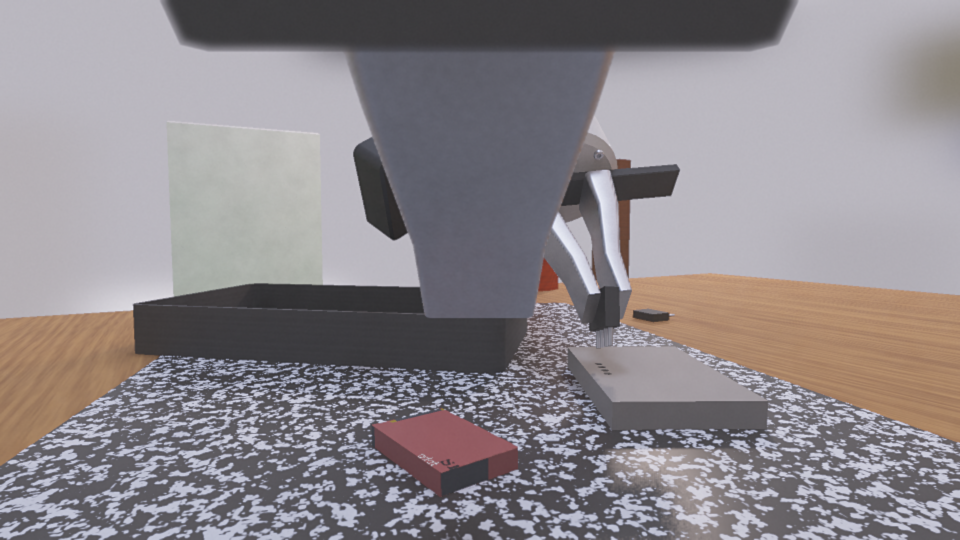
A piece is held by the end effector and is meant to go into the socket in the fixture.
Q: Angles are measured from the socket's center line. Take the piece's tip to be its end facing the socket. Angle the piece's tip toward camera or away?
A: away

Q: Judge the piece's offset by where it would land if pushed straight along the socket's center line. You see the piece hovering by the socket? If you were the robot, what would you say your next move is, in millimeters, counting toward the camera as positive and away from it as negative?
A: -3.6 mm

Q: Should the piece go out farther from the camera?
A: Yes

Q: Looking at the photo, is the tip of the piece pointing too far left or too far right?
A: It's pointing too far right.

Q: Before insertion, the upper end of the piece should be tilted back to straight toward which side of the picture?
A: Right

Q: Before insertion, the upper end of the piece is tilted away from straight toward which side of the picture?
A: Left
